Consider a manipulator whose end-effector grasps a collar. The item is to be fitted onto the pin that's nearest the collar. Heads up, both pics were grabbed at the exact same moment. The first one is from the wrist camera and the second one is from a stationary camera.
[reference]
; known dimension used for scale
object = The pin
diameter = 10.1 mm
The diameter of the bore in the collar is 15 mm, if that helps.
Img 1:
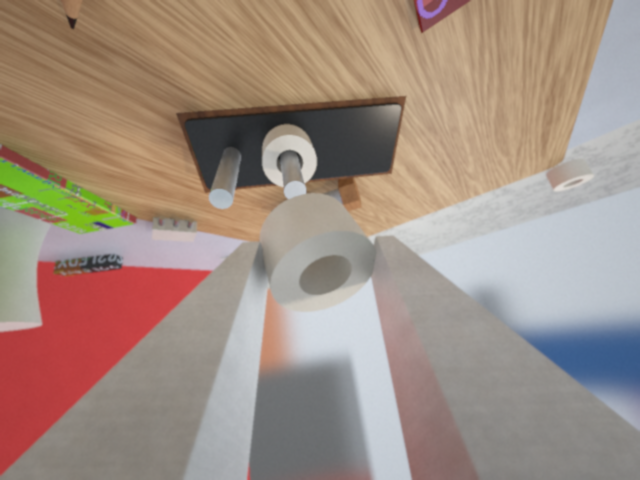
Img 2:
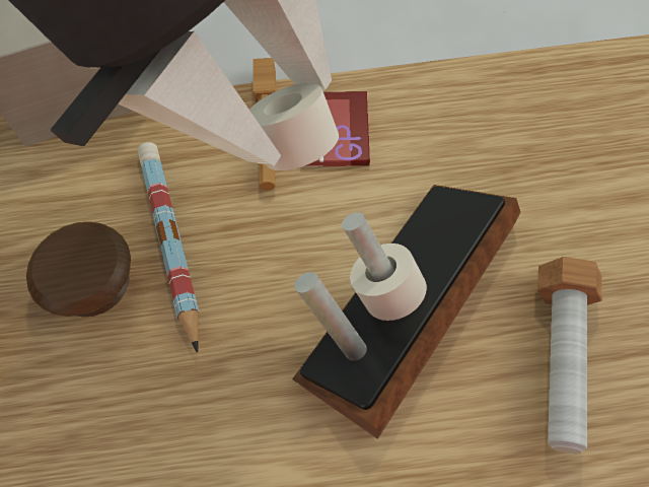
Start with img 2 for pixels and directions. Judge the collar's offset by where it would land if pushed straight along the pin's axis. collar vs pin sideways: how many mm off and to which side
2.8 mm, left

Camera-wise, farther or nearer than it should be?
Farther

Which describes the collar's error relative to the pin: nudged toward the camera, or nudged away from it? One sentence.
It's nudged away from the camera.

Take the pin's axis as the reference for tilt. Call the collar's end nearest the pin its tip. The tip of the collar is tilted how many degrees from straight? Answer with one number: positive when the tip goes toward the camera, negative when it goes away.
+5°

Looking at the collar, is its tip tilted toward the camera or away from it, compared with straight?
toward

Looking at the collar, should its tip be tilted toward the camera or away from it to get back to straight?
away

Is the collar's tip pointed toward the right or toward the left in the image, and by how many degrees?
Toward the left, 7°
